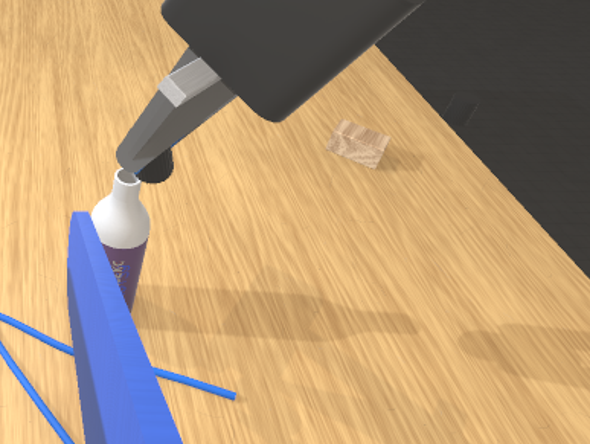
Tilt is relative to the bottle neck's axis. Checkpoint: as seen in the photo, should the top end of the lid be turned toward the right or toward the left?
right

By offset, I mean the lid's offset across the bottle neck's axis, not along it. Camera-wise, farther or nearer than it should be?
Nearer

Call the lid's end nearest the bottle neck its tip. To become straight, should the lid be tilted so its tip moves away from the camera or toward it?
It should be tilted so its tip moves toward the camera.

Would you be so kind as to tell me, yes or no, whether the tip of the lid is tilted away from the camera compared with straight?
Yes

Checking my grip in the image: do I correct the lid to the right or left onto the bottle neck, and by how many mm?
Left, 10.4 mm
